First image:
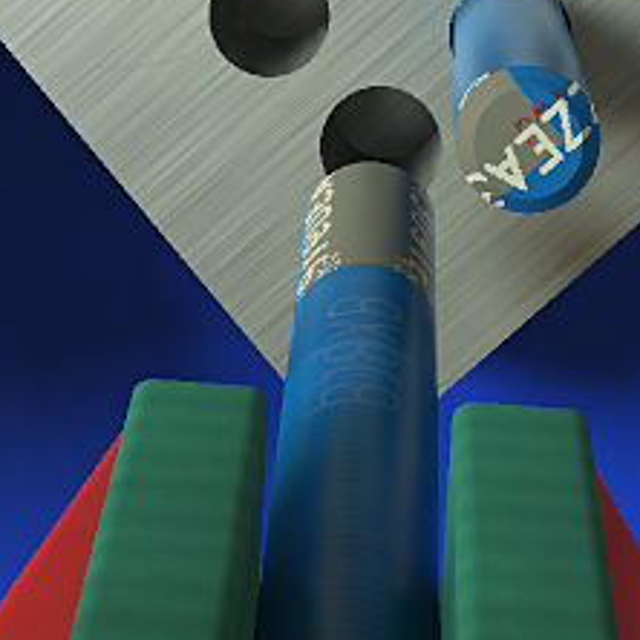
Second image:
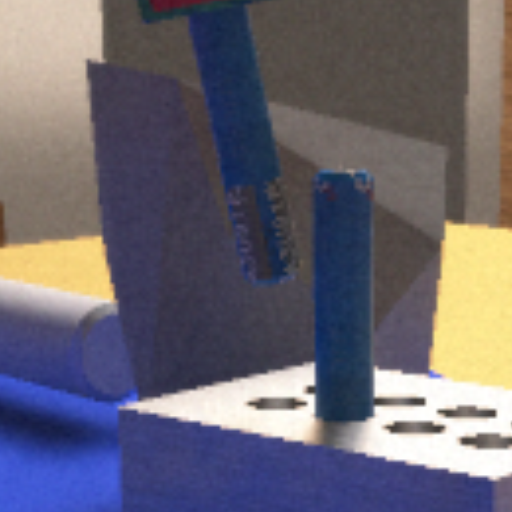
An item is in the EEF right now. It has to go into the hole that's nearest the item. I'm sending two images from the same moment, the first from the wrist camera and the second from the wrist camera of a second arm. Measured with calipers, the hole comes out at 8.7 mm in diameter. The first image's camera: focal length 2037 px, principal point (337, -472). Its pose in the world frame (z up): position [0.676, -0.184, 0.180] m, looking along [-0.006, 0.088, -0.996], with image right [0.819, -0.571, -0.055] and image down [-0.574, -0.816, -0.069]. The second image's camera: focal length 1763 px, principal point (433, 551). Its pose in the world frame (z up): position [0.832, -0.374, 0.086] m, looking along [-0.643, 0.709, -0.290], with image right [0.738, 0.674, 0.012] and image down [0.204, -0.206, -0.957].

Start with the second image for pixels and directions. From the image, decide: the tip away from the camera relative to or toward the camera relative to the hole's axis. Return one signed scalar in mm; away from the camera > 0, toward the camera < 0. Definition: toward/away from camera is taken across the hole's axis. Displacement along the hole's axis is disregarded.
0.0
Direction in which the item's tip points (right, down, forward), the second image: [0.18, 0.92, 0.34]
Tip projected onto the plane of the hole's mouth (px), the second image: (276, 403)
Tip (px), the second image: (274, 280)
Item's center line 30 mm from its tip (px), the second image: (226, 58)
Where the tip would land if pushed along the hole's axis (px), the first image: (380, 150)
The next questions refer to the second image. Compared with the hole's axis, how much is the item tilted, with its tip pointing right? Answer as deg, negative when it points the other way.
+11
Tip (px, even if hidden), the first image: (371, 215)
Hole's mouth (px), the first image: (381, 147)
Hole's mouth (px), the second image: (277, 403)
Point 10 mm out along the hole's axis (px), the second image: (276, 333)
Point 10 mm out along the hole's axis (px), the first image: (375, 183)
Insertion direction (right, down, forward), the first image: [0.06, 0.07, 1.00]
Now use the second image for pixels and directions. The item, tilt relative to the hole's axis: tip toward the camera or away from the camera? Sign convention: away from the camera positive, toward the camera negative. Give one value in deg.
+2
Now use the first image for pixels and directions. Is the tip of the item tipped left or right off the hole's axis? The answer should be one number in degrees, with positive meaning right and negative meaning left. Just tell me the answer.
-1
